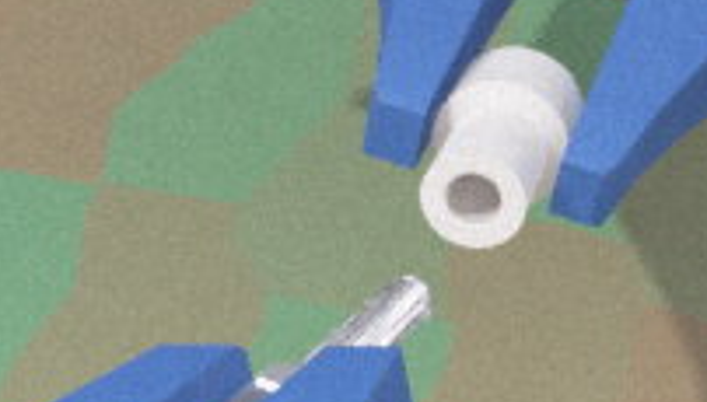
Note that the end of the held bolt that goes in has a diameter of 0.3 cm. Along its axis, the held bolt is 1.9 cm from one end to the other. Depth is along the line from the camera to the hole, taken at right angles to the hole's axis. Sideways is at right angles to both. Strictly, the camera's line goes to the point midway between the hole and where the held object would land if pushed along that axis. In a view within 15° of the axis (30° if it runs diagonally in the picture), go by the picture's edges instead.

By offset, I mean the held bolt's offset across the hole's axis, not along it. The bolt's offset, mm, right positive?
-1 mm
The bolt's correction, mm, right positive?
1 mm
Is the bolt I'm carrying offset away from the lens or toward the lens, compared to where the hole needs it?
It's offset toward the lens.
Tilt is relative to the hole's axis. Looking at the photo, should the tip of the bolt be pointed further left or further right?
It should be pointed further left.
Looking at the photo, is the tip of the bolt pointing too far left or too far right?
It's pointing too far right.
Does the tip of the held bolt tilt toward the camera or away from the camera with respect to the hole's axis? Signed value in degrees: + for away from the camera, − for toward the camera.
-6.6
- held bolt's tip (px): (410, 297)
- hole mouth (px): (473, 200)
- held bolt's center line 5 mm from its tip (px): (377, 328)
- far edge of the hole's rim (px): (462, 222)
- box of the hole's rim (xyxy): [445, 175, 501, 225]
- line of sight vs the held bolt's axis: 31.3°
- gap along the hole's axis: 24 mm
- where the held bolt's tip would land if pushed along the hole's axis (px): (471, 181)
